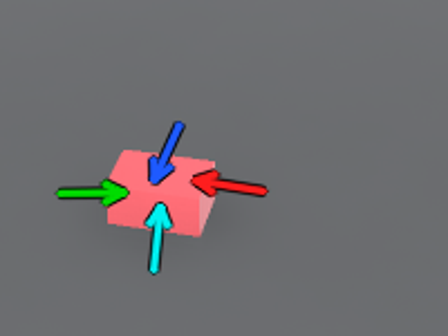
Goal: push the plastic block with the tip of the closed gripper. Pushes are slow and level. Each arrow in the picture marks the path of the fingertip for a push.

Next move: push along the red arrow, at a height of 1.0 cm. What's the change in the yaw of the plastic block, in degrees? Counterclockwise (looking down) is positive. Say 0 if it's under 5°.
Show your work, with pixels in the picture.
The push goes from (263, 191) to (196, 180).
In the picture, it goes mostly left.
The center of mass is at (161, 192).
The push's line passes above the center of mass.
Pushing left, above the center of mass, turns it counterclockwise.
Answer: 10
